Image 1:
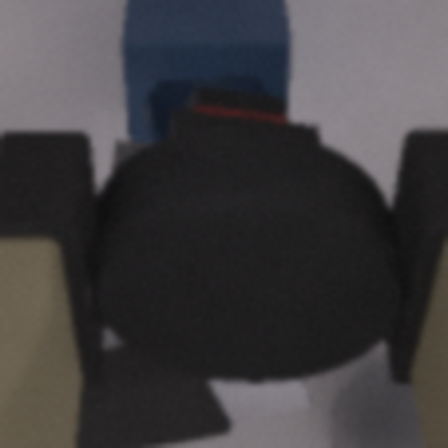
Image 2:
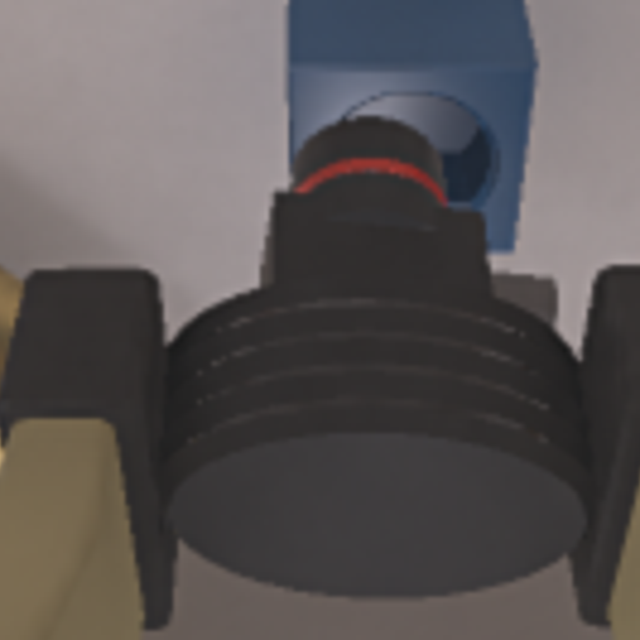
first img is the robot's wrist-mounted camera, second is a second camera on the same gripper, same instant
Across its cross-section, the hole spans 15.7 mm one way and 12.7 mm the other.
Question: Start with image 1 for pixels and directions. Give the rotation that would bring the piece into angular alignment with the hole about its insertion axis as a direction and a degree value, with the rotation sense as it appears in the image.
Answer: anticlockwise 9 deg

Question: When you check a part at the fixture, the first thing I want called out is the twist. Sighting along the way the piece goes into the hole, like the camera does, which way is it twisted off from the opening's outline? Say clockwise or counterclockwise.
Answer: clockwise

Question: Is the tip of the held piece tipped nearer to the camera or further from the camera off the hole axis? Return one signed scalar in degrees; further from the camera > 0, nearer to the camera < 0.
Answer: 6

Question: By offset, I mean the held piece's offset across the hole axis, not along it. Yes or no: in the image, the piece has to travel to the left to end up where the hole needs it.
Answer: Yes

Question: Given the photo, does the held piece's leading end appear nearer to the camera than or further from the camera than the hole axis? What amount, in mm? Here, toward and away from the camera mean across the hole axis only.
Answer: Further, 0.3 mm

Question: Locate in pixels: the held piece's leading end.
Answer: (236, 116)

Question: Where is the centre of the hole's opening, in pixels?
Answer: (207, 112)

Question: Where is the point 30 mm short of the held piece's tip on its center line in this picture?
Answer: (247, 254)

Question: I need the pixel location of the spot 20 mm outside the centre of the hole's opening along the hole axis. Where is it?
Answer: (209, 210)

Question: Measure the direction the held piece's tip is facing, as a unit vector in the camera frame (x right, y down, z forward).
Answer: [-0.02, -0.57, 0.82]

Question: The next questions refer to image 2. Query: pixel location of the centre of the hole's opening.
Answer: (407, 168)

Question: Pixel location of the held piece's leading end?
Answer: (366, 171)

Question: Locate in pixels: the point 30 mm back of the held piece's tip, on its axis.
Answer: (375, 435)

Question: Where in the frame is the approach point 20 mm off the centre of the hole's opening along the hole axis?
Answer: (420, 316)

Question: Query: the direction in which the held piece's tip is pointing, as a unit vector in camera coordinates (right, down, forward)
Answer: [-0.01, -0.78, 0.62]

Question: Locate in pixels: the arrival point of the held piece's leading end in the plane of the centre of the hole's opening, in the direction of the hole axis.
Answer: (366, 167)

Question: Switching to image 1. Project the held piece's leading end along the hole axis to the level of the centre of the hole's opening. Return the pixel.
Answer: (236, 113)
